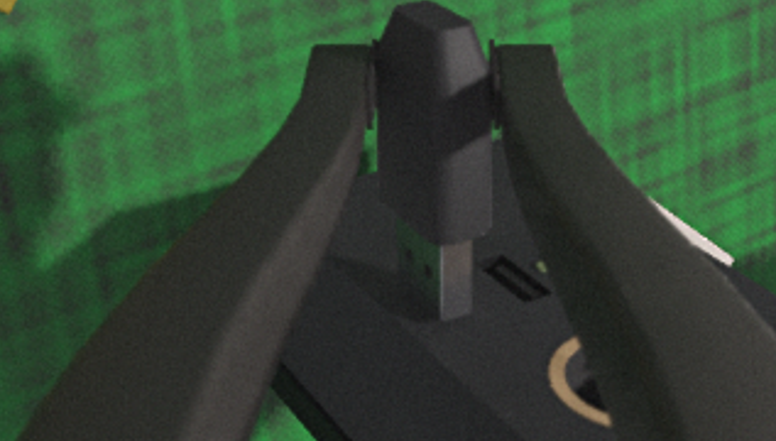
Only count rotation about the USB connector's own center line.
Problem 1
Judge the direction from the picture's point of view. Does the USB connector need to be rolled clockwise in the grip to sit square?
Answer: Yes
